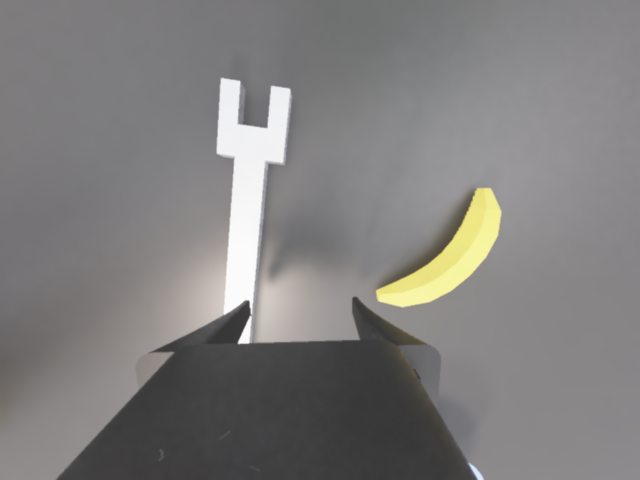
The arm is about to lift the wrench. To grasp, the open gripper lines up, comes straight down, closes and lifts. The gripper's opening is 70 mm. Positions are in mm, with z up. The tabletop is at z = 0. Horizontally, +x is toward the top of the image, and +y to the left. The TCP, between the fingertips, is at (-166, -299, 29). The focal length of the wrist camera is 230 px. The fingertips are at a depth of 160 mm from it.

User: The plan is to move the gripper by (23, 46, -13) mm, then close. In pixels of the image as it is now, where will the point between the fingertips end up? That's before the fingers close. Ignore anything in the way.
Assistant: (238, 269)

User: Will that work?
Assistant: No

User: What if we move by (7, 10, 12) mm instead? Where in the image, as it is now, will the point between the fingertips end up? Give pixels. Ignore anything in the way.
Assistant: (283, 304)

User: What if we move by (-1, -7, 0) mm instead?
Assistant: (311, 307)
